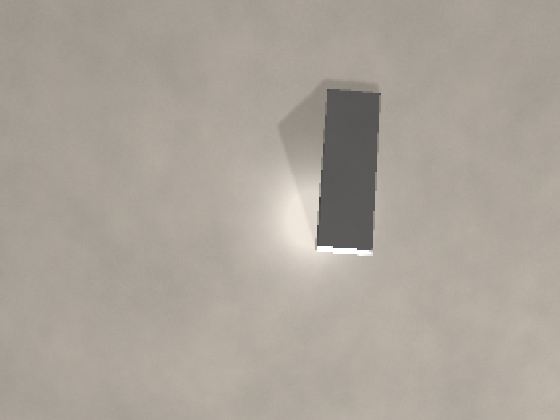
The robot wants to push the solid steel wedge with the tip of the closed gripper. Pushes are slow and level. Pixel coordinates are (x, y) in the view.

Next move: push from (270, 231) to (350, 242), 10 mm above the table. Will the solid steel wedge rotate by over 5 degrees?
Yes.
